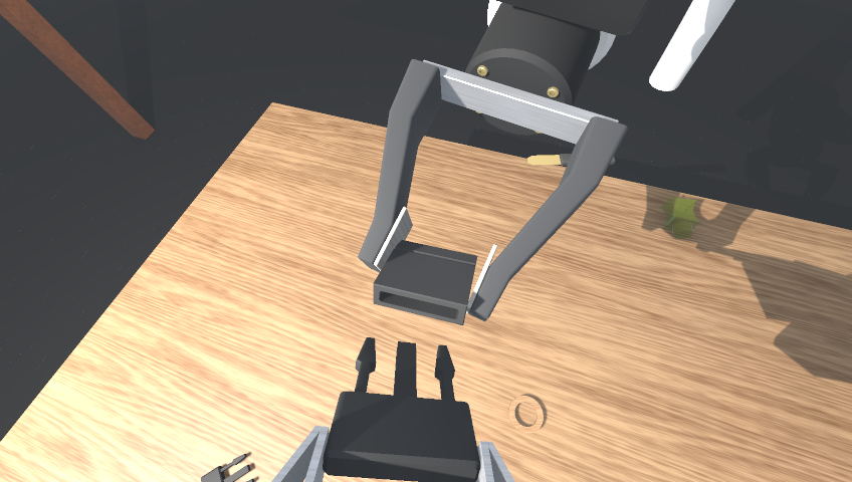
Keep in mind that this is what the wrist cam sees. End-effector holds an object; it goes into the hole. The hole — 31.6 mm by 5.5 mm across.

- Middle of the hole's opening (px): (418, 305)
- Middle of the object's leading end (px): (406, 346)
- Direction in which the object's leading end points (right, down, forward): [-0.03, -0.33, 0.94]
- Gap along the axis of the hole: 20 mm
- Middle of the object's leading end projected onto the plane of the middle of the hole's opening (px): (421, 306)

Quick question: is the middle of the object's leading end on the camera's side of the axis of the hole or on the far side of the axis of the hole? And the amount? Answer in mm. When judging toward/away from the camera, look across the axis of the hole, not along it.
0 mm

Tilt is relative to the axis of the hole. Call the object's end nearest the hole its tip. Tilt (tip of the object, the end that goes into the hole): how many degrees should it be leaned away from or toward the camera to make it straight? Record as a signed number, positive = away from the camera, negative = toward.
-16°

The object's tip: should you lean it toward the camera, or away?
toward

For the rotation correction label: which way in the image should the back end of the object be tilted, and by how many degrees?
Left, 11°
